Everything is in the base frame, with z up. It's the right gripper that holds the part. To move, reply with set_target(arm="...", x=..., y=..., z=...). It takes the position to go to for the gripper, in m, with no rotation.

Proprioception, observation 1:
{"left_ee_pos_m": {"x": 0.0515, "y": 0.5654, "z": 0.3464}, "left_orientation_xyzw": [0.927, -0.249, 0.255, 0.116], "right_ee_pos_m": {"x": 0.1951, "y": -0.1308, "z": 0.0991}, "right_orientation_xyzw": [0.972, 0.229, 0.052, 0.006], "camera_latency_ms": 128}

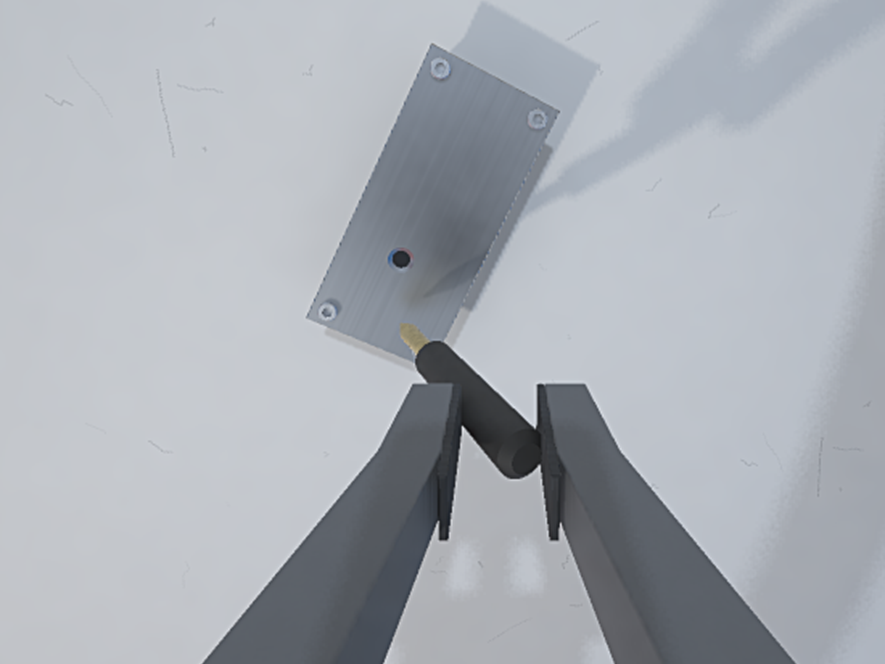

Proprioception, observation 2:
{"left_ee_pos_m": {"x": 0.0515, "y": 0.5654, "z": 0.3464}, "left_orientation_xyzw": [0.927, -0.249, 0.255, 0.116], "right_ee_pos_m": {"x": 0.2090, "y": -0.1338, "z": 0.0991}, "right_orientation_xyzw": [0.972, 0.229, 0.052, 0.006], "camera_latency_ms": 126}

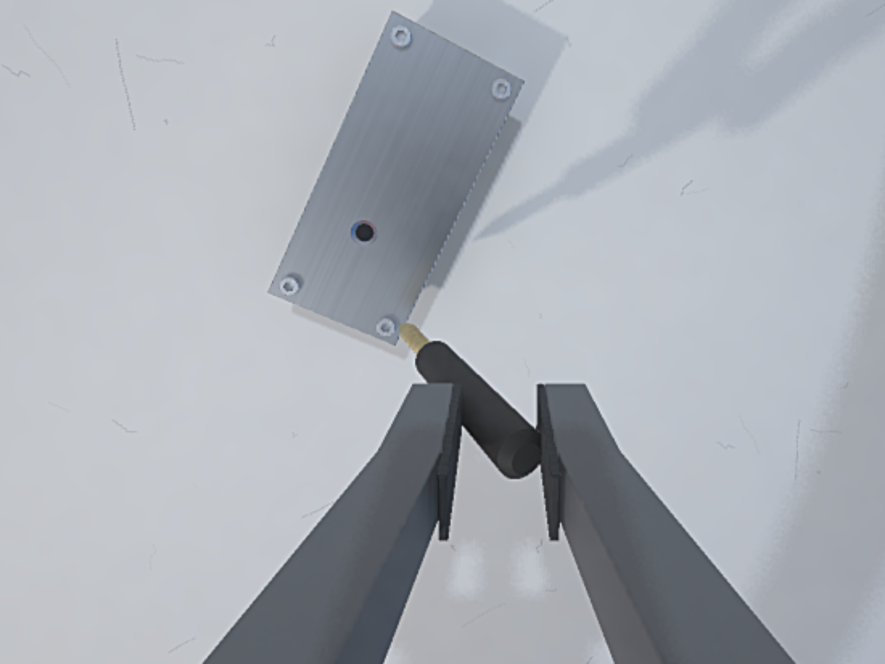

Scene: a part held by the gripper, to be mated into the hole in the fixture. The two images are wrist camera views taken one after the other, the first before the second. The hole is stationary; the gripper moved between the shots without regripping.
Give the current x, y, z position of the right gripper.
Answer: {"x": 0.2090, "y": -0.1338, "z": 0.0991}
